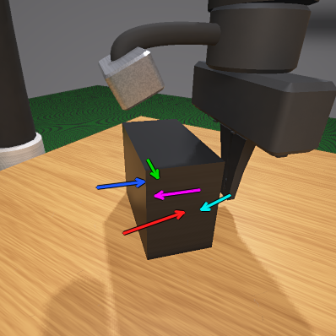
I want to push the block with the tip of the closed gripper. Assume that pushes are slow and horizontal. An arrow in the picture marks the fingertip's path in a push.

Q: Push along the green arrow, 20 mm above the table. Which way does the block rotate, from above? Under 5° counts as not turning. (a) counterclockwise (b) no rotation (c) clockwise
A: b
